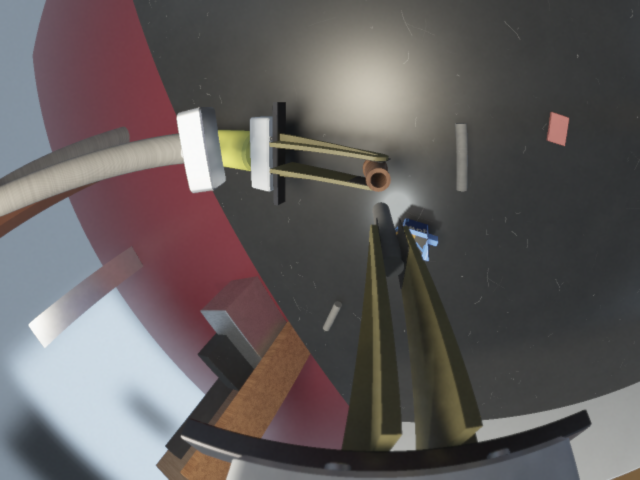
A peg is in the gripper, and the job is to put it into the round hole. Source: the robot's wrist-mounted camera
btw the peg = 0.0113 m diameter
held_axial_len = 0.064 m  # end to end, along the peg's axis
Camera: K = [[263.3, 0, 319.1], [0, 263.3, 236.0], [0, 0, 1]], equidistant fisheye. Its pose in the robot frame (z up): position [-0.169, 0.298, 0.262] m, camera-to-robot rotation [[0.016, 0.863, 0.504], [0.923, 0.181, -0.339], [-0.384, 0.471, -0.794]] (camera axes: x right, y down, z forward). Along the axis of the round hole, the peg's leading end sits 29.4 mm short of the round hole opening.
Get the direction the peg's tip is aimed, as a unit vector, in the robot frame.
[0.03, -0.26, -0.97]

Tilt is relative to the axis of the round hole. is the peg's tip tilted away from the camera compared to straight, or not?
yes

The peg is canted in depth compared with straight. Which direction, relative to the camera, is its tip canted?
Away from the camera

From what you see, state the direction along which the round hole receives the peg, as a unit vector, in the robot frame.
[0.00, -0.27, -0.96]

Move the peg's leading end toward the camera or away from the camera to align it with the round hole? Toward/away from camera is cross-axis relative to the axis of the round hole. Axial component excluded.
toward

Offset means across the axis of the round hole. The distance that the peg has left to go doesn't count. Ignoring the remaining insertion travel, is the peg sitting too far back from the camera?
Yes.

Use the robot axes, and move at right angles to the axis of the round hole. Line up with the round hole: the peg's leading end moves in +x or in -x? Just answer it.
-x

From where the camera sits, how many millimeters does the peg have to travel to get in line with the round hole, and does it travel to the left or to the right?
3 mm, to the right

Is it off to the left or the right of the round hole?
left
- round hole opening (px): (378, 180)
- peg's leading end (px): (381, 210)
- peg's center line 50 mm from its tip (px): (388, 250)
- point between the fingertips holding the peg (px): (386, 237)
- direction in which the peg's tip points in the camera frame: [0.13, -0.48, 0.87]
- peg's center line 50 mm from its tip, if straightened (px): (389, 252)
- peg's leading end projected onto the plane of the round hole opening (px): (377, 194)
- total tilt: 2°
